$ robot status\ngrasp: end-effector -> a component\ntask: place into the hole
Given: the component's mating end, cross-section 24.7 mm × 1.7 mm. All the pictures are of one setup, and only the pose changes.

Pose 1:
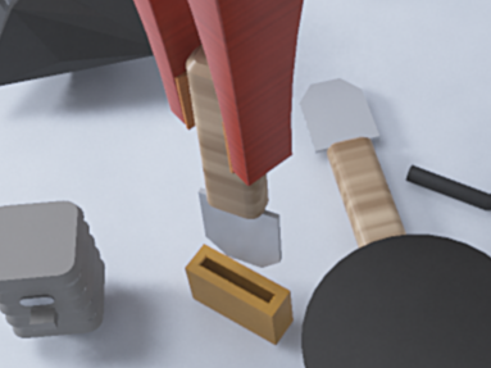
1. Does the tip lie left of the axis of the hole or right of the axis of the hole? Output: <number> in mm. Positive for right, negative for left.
3

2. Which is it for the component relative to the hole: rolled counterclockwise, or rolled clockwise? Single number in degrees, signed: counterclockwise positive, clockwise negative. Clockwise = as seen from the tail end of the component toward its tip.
10

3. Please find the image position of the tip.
(245, 261)

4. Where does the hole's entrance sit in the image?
(237, 279)

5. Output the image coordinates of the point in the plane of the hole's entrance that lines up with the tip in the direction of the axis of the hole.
(247, 277)

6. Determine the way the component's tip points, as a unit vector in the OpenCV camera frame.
[-0.04, 0.59, 0.80]

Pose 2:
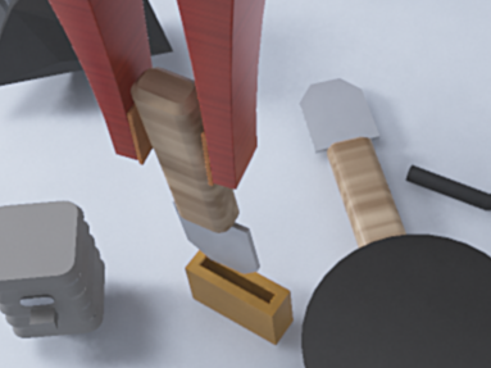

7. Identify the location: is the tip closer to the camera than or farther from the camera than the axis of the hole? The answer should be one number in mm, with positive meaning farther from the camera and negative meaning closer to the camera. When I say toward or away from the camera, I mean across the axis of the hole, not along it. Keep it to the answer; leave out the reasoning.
0

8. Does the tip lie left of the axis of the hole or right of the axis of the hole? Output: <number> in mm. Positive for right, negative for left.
-2

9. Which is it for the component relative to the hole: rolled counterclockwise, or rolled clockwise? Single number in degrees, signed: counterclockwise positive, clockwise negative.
4

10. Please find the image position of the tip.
(228, 265)

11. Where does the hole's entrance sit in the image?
(237, 279)

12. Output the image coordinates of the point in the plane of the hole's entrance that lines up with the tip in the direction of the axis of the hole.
(231, 281)

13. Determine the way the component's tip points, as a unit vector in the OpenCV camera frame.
[0.05, 0.54, 0.84]

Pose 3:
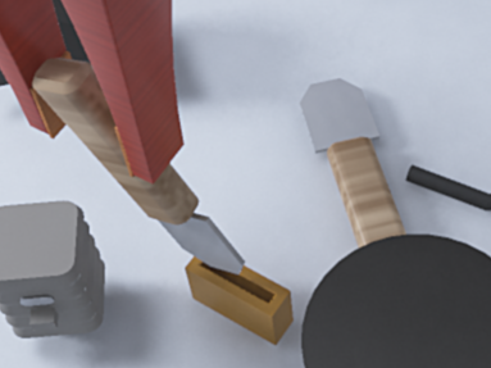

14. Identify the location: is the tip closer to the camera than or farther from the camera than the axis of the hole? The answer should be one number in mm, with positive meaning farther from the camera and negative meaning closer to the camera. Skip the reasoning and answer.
-1

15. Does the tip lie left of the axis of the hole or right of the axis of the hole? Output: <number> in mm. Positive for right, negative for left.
-3

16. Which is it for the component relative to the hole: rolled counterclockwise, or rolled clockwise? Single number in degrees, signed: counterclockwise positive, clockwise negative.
3

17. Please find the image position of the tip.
(225, 269)

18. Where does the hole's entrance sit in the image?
(237, 279)

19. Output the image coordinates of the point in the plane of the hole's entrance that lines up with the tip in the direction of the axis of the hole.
(228, 283)

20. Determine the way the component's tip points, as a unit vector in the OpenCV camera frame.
[0.35, 0.60, 0.72]

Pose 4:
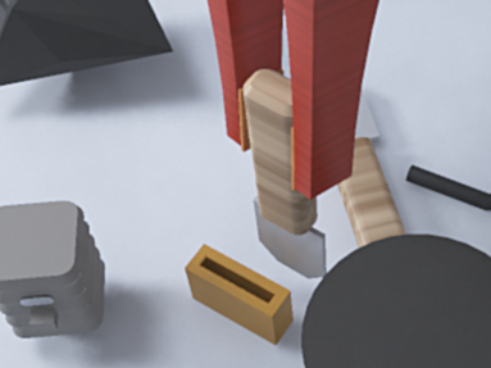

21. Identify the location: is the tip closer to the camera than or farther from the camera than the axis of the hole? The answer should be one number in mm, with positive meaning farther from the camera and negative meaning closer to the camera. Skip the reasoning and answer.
1

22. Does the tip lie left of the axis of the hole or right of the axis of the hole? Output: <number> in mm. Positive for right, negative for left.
18

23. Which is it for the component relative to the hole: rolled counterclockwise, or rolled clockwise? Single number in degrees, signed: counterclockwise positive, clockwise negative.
-2

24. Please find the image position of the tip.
(293, 269)

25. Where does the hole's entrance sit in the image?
(237, 279)

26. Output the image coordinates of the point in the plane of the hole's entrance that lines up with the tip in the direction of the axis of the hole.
(293, 269)

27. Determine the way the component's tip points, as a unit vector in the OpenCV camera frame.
[-0.01, 0.57, 0.82]

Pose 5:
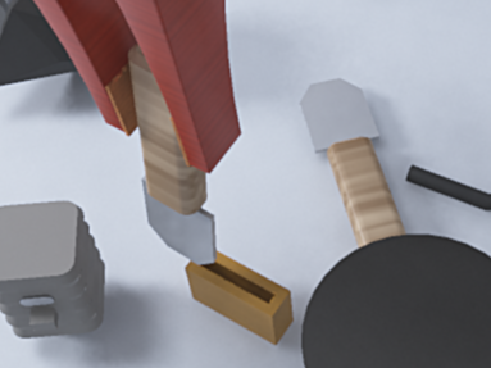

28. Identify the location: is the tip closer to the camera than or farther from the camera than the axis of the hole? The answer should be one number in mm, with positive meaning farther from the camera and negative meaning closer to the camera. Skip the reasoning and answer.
7

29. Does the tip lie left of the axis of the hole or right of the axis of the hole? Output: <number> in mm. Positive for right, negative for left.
-15

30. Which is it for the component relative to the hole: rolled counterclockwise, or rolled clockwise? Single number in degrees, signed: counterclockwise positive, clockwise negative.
-1

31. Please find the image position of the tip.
(183, 254)

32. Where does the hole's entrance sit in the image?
(237, 279)

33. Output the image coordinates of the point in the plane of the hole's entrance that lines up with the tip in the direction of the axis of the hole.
(187, 270)

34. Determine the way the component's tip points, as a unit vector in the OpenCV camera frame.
[-0.09, 0.59, 0.80]
